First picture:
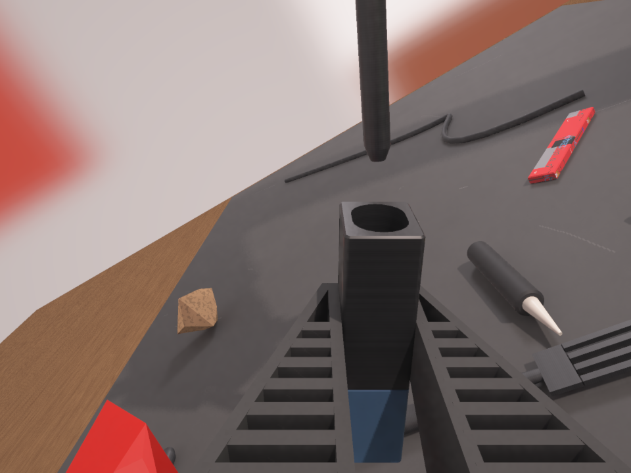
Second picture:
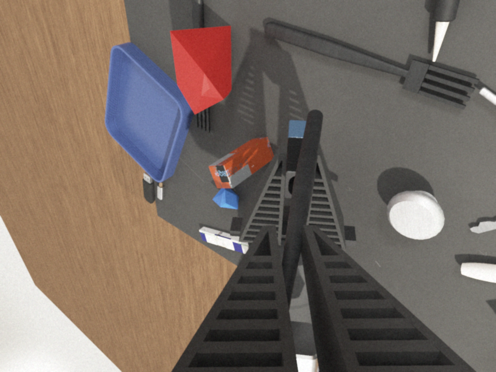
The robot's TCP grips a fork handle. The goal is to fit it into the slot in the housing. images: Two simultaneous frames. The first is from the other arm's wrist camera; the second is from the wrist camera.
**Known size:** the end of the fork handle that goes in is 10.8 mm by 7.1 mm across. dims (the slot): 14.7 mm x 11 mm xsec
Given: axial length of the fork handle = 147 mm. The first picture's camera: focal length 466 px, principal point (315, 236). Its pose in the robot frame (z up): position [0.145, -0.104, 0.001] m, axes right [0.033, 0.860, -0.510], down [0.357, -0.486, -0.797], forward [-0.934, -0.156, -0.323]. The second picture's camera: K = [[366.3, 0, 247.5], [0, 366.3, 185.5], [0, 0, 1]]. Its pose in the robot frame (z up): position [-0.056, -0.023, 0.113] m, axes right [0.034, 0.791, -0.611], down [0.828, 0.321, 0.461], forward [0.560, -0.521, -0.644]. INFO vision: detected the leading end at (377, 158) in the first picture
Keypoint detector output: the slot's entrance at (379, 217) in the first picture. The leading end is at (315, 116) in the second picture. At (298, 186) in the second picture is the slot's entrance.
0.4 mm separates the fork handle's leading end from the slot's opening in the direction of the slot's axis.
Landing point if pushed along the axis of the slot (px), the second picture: (315, 115)

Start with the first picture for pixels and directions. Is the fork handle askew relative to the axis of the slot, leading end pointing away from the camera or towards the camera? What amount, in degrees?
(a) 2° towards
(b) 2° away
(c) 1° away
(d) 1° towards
b

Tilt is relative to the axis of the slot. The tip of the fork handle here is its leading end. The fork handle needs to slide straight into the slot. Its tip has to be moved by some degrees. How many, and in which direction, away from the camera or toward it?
2 degrees, toward the camera.
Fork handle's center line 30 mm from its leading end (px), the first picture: (372, 44)
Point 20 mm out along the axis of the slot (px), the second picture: (297, 210)
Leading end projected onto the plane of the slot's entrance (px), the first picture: (377, 159)
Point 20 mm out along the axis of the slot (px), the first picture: (385, 115)

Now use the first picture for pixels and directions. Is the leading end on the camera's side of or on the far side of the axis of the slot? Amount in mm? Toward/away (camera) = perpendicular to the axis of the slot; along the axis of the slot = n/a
Far side, 43 mm
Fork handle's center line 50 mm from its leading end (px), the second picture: (304, 180)
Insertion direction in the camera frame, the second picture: [0.12, -0.61, 0.78]

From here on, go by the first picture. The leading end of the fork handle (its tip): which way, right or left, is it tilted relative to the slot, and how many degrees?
Right, 6°

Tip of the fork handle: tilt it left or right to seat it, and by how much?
Left by 6°

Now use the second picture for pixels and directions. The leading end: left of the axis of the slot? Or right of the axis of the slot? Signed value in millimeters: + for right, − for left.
9

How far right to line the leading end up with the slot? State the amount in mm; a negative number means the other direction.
-9
